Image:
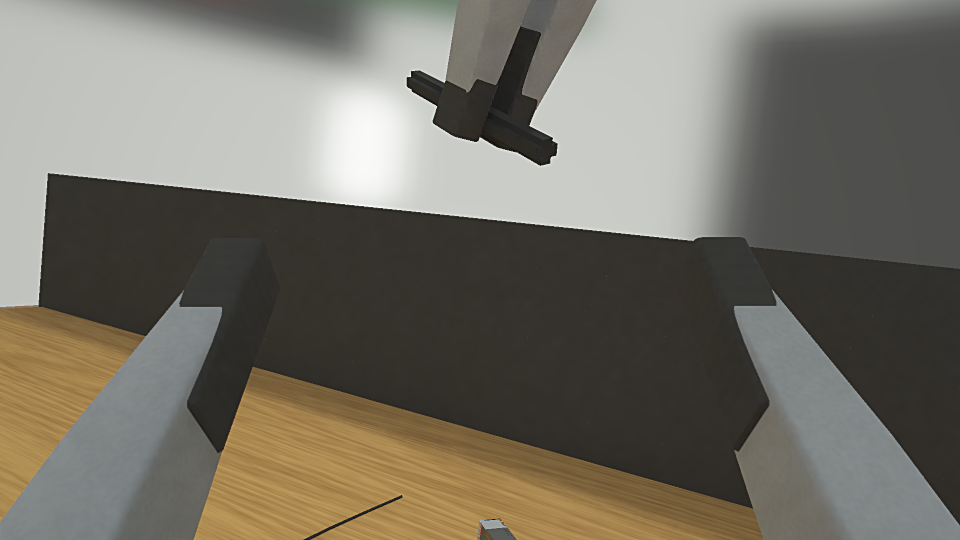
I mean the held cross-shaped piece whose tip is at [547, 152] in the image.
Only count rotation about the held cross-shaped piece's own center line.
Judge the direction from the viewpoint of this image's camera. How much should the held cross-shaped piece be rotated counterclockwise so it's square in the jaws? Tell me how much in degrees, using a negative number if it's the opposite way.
-22
